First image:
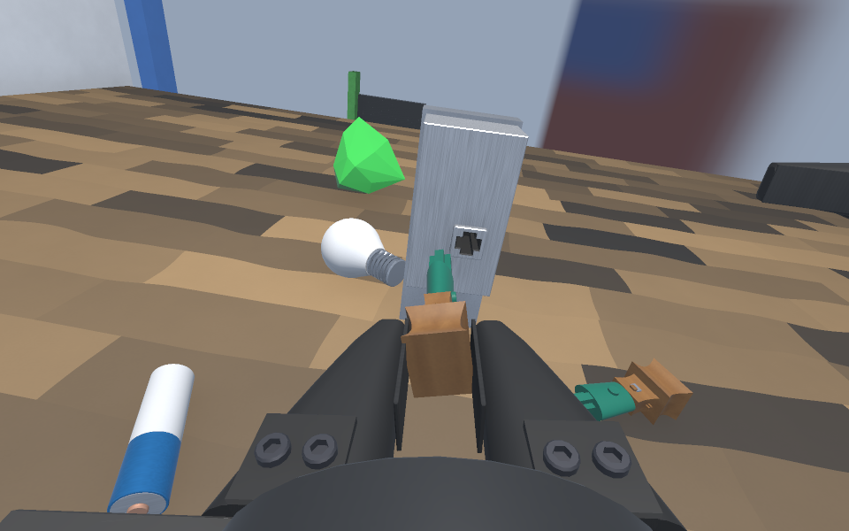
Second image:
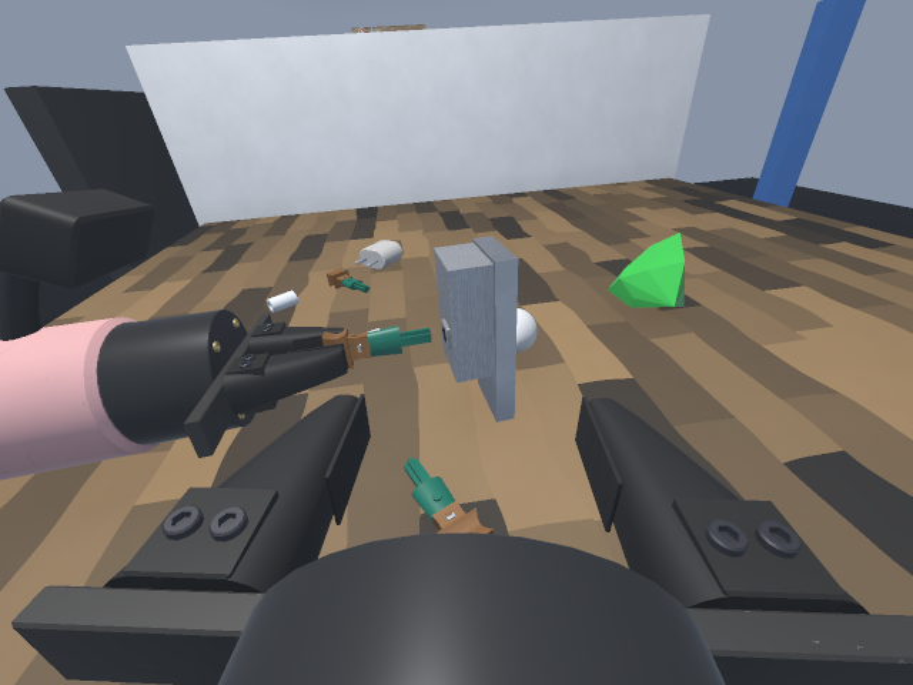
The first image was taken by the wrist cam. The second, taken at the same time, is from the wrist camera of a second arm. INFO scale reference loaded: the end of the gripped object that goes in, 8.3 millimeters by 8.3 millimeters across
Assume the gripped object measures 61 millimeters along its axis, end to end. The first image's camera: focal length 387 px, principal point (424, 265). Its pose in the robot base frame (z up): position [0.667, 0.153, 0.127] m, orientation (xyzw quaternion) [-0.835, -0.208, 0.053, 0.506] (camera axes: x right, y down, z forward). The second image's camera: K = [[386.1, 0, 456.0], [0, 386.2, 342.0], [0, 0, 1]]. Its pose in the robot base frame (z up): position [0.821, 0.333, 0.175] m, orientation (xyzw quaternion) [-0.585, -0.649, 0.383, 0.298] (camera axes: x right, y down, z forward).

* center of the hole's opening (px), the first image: (468, 243)
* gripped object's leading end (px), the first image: (440, 258)
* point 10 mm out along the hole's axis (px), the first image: (469, 255)
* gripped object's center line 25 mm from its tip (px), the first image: (440, 292)
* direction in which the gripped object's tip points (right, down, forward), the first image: [0.04, -0.47, 0.88]
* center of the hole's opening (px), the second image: (444, 334)
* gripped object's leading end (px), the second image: (430, 334)
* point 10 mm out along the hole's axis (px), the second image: (427, 337)
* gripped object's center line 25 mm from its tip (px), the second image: (389, 341)
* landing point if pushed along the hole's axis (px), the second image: (441, 332)
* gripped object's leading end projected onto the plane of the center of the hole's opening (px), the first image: (440, 251)

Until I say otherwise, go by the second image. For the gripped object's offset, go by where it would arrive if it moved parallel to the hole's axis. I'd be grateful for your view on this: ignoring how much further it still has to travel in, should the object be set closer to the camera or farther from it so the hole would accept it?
closer

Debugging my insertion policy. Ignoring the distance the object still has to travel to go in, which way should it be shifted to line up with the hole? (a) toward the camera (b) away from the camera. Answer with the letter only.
a

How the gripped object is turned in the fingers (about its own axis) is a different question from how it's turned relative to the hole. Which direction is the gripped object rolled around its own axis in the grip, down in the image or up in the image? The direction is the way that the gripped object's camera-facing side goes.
up

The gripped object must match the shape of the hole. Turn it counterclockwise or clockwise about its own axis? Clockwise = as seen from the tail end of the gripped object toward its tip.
clockwise
